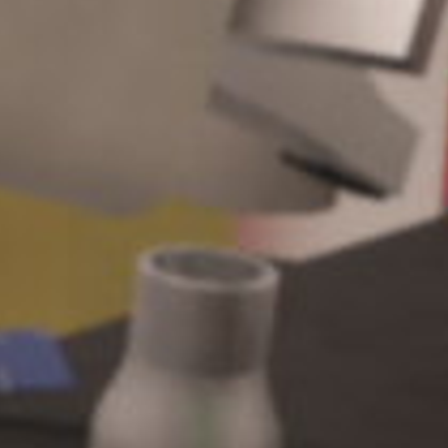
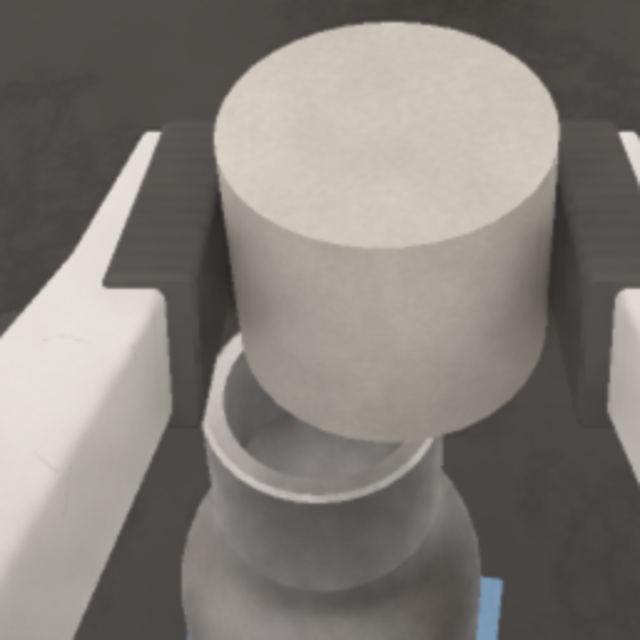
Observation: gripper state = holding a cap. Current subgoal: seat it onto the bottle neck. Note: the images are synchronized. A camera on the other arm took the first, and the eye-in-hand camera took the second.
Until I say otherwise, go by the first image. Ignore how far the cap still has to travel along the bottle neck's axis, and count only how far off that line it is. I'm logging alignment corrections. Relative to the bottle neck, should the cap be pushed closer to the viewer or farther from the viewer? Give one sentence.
It should be pushed farther from the viewer.
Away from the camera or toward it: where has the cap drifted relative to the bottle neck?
Toward it
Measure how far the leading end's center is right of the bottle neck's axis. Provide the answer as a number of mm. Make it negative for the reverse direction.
6.5
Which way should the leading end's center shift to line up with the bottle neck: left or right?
left
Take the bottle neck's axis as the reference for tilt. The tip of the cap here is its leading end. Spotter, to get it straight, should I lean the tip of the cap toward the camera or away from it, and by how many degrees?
Away from the camera, 2°
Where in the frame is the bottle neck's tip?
(208, 265)
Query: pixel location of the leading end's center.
(249, 196)
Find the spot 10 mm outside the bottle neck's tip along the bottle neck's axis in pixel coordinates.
(214, 219)
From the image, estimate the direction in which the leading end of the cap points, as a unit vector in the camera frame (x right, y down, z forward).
[-0.06, 0.92, 0.38]
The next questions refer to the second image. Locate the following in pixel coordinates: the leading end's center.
(393, 315)
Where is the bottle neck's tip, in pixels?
(322, 392)
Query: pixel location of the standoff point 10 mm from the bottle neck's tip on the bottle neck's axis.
(320, 339)
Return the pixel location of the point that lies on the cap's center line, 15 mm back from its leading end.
(389, 220)
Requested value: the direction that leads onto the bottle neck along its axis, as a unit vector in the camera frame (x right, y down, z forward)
[0.00, 0.79, 0.62]
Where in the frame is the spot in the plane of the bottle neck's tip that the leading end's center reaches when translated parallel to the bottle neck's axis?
(392, 408)
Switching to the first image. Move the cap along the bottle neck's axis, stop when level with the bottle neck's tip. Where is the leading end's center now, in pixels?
(238, 277)
